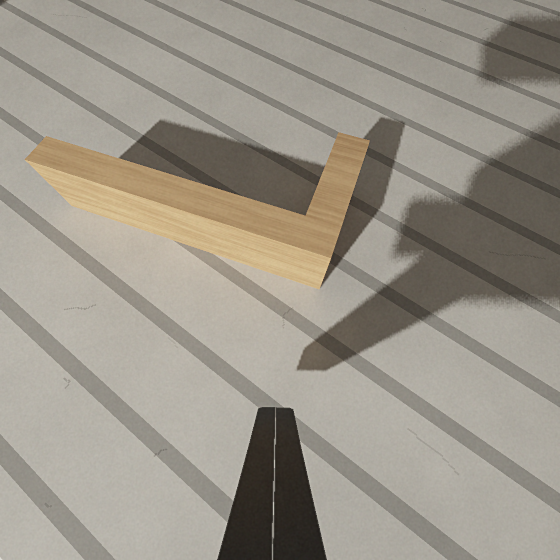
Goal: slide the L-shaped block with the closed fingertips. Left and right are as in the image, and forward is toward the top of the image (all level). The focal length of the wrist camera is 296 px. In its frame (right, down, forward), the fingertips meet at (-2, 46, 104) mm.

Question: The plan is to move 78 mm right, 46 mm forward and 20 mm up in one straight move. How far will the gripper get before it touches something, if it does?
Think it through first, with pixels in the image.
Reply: Path of the gripper's tip: (275, 412) to (498, 269)
Height above the table: 14 mm to 33 mm
Nothing is in the way.
Answer: All the way

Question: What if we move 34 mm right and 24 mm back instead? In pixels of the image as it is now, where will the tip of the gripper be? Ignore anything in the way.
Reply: (380, 496)
